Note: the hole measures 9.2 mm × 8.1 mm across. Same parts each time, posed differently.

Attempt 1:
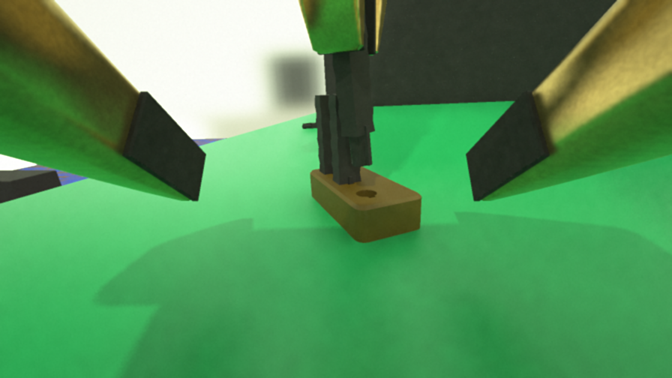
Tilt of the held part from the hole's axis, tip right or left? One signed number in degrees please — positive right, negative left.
+4.1

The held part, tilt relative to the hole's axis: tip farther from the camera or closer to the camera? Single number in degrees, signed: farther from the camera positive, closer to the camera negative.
+1.9

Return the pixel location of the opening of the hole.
[366, 193]

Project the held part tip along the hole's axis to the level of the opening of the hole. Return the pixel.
[361, 190]

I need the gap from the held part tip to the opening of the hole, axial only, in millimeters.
10.6

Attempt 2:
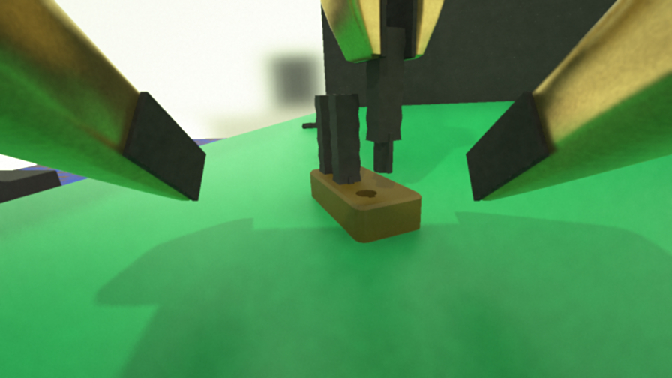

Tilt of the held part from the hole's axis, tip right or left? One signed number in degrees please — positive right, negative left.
-1.2

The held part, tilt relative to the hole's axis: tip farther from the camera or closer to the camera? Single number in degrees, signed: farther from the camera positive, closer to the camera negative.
+0.3

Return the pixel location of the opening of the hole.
[366, 193]

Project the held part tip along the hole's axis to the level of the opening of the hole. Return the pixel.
[382, 190]

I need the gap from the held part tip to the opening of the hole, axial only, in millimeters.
7.9

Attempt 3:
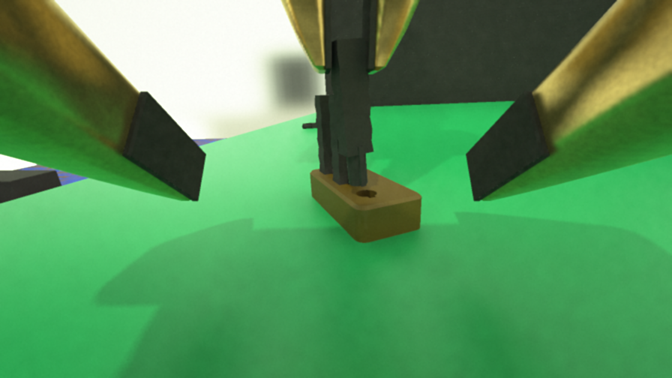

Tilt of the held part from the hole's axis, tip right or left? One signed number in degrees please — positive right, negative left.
+3.1

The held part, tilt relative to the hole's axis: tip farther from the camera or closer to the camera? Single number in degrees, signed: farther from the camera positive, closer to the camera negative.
+2.0

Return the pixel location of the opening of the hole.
[366, 193]

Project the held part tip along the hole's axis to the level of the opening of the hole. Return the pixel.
[358, 195]

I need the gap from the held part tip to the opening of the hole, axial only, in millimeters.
4.7
